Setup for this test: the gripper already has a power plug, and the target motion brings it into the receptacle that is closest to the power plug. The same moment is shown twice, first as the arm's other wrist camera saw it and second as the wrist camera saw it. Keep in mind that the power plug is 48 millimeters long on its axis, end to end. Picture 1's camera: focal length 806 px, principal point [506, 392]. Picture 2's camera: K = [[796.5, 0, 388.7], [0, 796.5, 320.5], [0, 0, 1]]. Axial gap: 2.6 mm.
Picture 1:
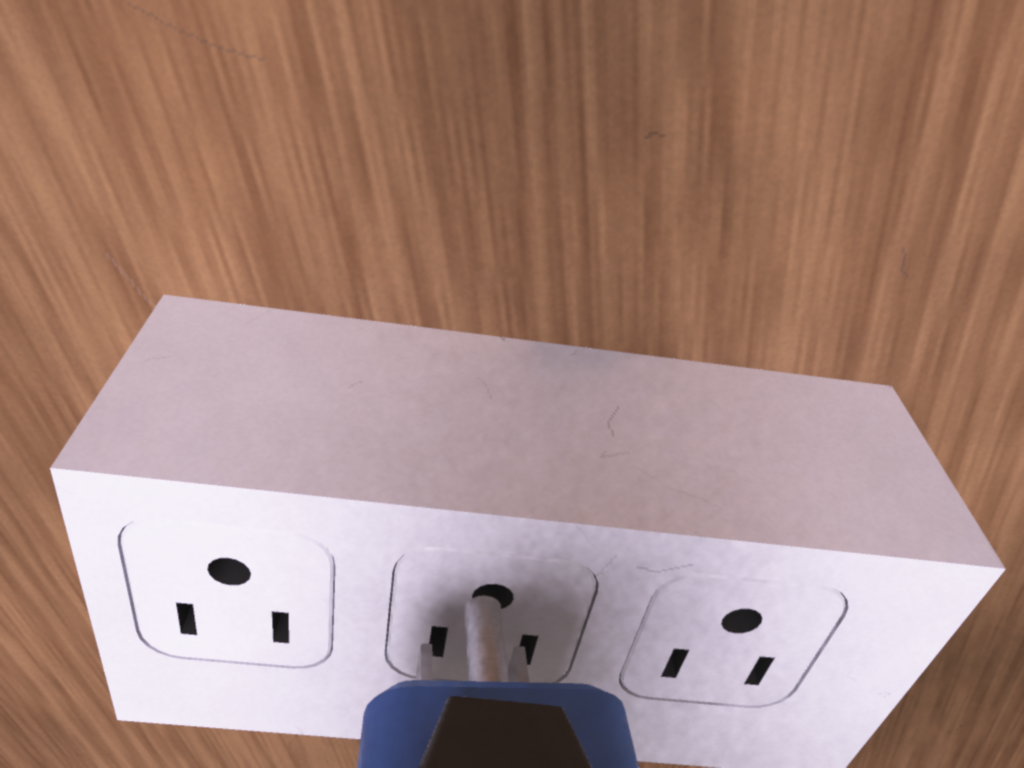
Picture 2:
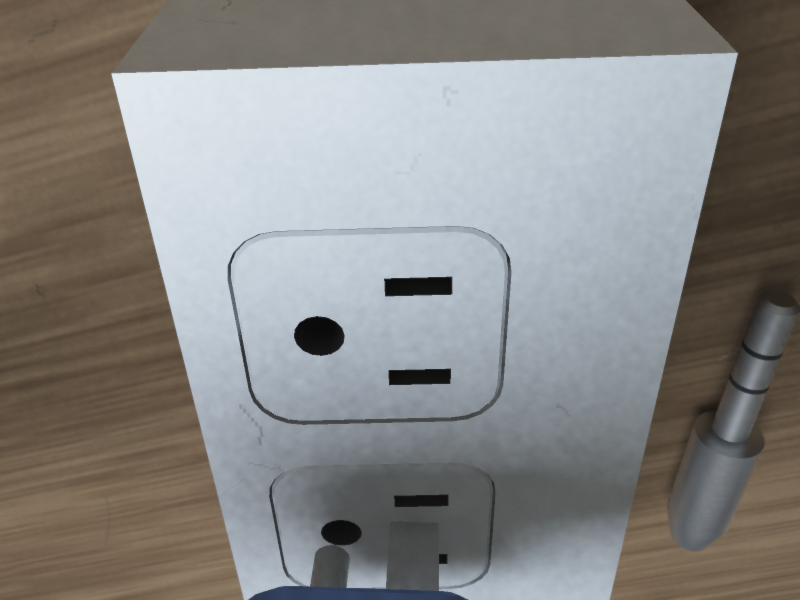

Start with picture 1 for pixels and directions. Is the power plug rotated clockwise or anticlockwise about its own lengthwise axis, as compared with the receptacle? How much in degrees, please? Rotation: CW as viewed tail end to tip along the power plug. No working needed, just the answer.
Clockwise, 1.4°
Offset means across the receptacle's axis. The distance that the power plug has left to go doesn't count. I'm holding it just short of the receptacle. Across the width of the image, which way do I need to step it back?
To the right.
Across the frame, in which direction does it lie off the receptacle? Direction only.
left
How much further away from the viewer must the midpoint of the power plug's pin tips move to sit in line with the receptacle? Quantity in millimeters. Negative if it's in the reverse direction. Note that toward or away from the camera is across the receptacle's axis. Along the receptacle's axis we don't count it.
1.4
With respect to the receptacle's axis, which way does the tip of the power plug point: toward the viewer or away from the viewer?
Away
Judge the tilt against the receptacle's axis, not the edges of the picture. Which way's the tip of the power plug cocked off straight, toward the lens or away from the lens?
Away
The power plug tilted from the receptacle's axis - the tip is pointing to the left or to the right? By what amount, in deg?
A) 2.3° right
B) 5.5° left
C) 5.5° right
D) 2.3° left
B
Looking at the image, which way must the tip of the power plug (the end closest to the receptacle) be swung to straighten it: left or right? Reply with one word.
right
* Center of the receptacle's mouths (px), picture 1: [487, 624]
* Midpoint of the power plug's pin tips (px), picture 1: [475, 633]
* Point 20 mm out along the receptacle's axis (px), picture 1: [483, 765]
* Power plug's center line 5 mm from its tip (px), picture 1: [477, 665]
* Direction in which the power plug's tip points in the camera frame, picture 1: [-0.09, -0.59, 0.80]
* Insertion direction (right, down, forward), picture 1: [0.00, -0.61, 0.79]
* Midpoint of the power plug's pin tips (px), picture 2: [375, 556]
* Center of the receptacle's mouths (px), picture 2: [384, 532]
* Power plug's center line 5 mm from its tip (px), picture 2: [373, 586]
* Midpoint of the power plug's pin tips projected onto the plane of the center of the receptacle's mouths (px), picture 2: [376, 539]
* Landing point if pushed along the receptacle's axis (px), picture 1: [475, 617]
